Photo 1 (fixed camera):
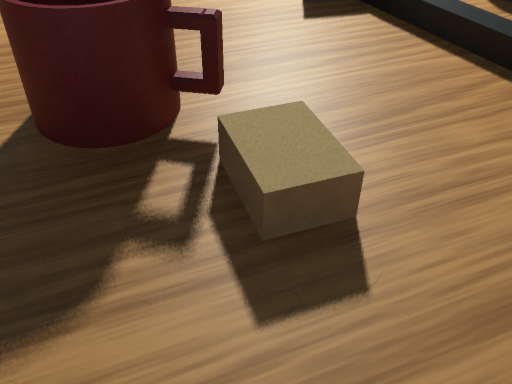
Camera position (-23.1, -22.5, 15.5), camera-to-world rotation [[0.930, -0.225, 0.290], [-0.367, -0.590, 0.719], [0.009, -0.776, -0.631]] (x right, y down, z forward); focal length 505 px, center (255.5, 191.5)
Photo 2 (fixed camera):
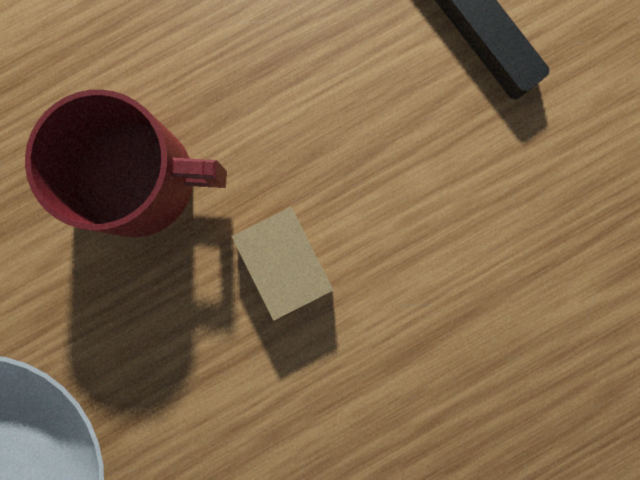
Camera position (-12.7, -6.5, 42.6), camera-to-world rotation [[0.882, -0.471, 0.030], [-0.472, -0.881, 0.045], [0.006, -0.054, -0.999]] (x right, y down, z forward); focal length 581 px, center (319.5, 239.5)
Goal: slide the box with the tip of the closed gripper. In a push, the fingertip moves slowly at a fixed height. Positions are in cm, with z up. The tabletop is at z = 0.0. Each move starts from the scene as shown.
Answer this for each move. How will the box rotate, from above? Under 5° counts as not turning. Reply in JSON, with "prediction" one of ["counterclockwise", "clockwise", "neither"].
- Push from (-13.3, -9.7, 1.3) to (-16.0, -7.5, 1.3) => {"prediction": "clockwise"}
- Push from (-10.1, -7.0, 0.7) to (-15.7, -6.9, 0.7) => {"prediction": "clockwise"}
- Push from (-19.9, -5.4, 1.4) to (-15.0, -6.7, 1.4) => {"prediction": "counterclockwise"}
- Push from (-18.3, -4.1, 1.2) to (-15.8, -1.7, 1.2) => {"prediction": "clockwise"}
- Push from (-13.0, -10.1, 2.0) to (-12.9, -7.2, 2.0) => {"prediction": "counterclockwise"}
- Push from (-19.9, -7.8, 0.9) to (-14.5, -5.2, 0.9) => {"prediction": "counterclockwise"}
